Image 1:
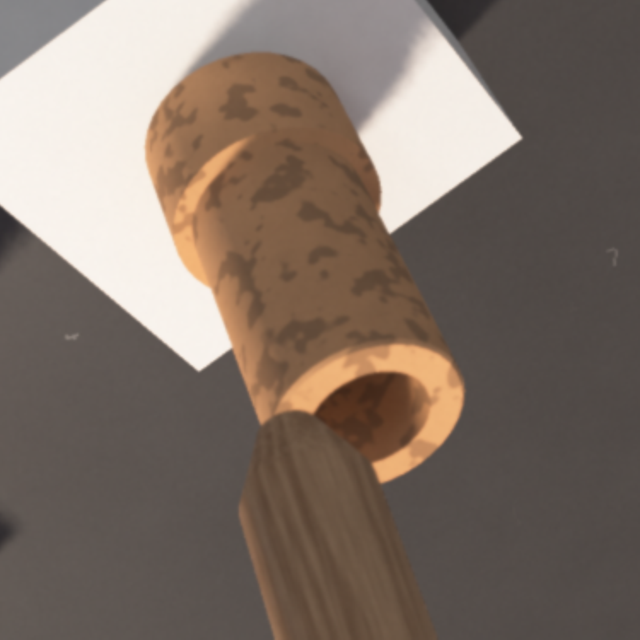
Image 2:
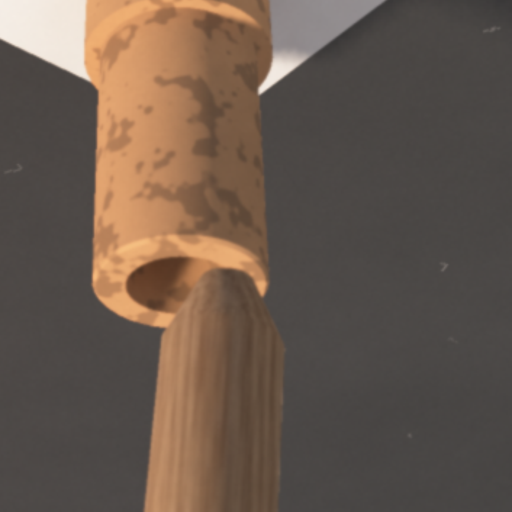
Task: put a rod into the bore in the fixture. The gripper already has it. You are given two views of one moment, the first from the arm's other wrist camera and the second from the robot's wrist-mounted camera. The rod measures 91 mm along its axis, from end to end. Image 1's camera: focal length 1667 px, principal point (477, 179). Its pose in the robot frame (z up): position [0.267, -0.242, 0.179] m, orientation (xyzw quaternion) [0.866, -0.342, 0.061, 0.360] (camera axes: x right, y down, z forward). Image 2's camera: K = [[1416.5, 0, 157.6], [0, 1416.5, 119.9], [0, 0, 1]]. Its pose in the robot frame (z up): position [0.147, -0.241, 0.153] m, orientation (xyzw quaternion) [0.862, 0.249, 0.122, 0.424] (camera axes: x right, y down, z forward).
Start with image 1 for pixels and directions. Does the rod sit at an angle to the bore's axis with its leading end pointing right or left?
right
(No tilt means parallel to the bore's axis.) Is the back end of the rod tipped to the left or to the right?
left
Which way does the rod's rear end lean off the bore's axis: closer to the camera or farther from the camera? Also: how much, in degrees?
5° farther
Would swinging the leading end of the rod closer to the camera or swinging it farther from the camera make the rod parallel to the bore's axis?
farther
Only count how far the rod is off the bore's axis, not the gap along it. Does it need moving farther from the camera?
Yes.
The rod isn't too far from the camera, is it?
No, it isn't.
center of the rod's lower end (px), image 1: (287, 430)
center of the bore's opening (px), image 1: (370, 419)
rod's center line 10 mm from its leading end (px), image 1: (316, 520)
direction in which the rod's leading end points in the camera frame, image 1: [-0.33, -0.65, 0.68]
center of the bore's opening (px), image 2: (180, 286)
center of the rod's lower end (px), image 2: (227, 281)
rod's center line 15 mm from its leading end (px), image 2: (217, 417)
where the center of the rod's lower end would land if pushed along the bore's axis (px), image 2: (225, 226)
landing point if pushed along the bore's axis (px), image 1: (267, 380)
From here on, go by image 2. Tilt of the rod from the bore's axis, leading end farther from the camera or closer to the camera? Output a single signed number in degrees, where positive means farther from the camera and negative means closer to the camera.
0
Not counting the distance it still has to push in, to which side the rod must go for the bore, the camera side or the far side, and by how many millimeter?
To the far side, 11.8 mm.
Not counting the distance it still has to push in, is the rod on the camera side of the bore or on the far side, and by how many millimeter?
On the camera side, 11.8 mm.
